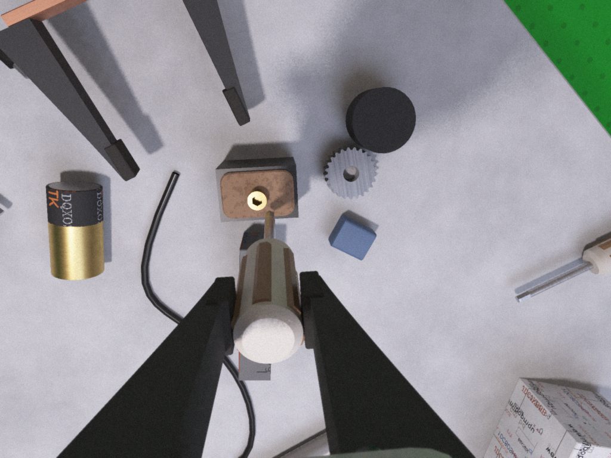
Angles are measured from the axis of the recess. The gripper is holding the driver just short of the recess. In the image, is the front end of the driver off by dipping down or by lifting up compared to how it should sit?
up
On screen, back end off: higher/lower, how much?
Lower, 4°
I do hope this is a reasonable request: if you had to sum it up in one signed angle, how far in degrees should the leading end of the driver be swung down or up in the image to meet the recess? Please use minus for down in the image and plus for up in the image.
-4°
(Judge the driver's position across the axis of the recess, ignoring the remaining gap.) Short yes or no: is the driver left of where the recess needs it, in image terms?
No
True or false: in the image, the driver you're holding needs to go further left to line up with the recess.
True
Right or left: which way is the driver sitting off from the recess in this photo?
right
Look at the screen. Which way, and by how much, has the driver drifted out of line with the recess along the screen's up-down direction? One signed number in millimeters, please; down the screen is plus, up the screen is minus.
+7.8 mm
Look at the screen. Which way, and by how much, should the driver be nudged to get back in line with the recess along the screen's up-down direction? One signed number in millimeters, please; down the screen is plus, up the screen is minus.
-7.8 mm
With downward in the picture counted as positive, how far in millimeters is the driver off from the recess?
+7.8 mm
